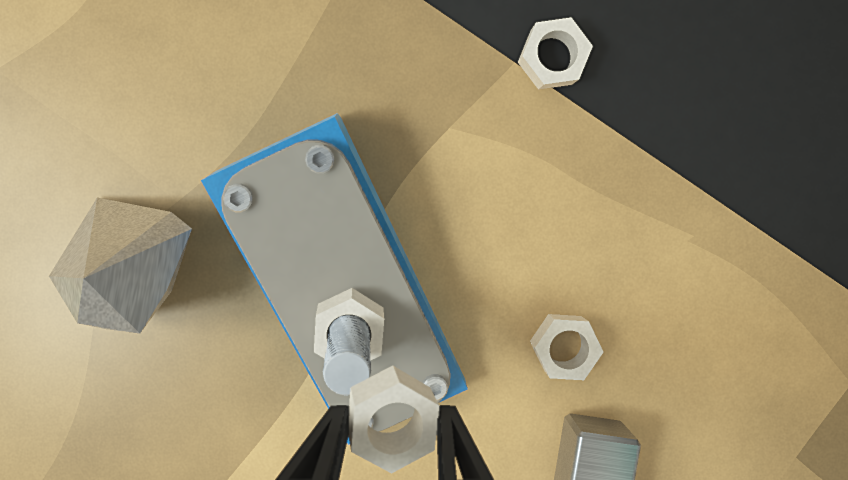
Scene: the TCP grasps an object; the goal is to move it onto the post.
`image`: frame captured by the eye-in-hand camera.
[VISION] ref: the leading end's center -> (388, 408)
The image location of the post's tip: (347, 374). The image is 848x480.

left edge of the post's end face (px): (323, 375)
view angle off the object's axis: 28°
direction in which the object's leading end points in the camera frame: [-0.20, -0.21, 0.96]

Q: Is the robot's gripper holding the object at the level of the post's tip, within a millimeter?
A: no
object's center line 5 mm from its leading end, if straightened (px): (389, 420)
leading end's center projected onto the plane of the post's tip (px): (387, 395)

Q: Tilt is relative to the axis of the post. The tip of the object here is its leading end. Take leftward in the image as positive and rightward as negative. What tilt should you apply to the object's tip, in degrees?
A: -6°

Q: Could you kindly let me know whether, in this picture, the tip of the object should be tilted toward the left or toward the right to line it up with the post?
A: The tip should be tilted toward the right.

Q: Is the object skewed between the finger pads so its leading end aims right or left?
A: left

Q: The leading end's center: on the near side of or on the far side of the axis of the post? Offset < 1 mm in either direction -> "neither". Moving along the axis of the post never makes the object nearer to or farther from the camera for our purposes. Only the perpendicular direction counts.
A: far side

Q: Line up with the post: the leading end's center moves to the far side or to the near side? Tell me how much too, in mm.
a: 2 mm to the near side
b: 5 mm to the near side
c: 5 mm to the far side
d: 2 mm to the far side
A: b
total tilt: 6°
